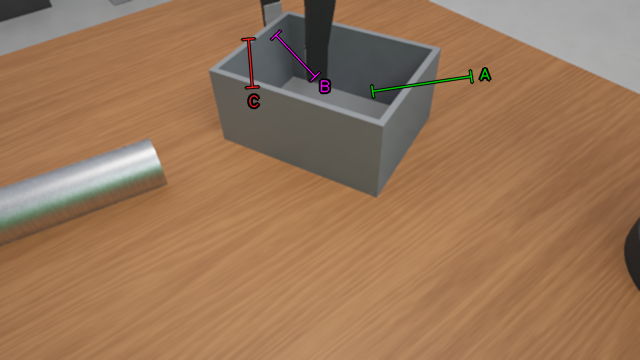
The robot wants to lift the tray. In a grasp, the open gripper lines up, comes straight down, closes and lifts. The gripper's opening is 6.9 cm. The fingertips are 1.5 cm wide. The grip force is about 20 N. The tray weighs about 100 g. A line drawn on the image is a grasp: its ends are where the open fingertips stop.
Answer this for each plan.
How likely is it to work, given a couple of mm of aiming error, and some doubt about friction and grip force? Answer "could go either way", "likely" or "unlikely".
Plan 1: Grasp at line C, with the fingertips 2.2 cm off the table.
unlikely
